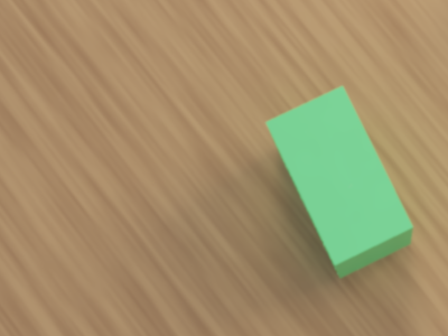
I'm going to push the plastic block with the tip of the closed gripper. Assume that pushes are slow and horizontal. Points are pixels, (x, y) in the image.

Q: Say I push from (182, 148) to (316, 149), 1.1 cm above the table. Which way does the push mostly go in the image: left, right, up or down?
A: right

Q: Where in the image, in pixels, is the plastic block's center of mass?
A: (341, 185)

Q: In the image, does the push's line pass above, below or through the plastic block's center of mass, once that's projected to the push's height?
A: Above it

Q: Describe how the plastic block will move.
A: It slides, and turns clockwise by about 35° (seen from above).
